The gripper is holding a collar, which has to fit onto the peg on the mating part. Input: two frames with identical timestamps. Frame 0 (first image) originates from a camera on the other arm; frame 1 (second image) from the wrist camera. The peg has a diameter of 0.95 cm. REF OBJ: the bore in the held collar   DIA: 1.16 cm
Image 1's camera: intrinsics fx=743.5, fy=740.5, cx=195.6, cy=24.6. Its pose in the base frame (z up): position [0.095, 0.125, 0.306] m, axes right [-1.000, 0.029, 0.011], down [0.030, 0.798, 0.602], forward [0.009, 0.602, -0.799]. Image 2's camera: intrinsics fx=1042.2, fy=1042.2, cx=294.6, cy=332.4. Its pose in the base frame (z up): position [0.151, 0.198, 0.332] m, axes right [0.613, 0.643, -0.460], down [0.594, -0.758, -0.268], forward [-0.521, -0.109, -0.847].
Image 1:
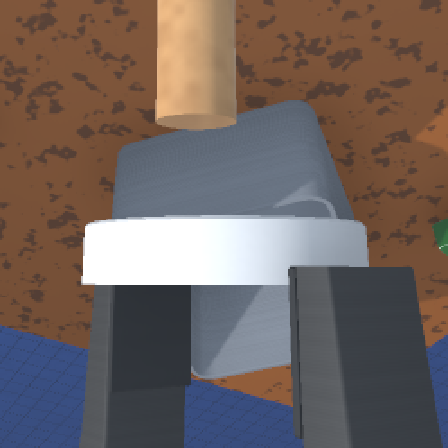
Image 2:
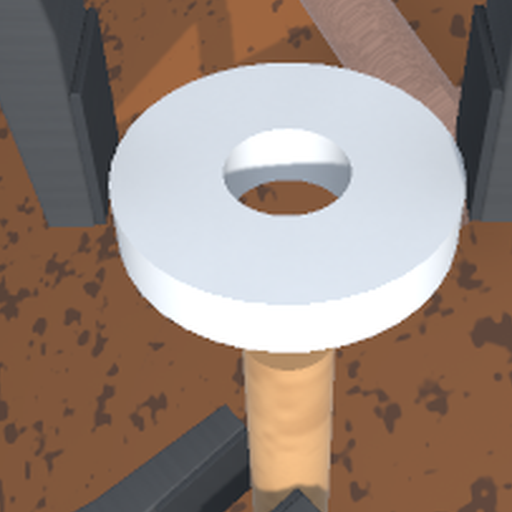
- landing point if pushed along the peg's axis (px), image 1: [223, 126]
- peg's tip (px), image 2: [288, 333]

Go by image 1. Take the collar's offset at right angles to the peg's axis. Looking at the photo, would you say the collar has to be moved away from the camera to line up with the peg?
No

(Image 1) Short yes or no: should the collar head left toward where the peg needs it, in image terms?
Yes

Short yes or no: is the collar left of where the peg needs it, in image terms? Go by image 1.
No
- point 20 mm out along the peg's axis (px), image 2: [286, 185]
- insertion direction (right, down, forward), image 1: [0.00, -0.95, 0.32]
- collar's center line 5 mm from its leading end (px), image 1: [224, 271]
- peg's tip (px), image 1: [196, 122]
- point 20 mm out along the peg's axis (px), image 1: [196, 303]

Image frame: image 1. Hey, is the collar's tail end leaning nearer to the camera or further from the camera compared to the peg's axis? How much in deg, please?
0°
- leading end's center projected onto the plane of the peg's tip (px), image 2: [288, 302]
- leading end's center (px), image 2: [288, 221]
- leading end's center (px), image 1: [224, 225]
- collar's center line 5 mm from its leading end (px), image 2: [287, 182]

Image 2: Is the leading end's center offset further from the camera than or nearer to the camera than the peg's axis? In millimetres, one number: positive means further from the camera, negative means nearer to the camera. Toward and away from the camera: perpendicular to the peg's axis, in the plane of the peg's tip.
4

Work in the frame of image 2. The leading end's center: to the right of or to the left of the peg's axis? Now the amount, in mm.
0 mm
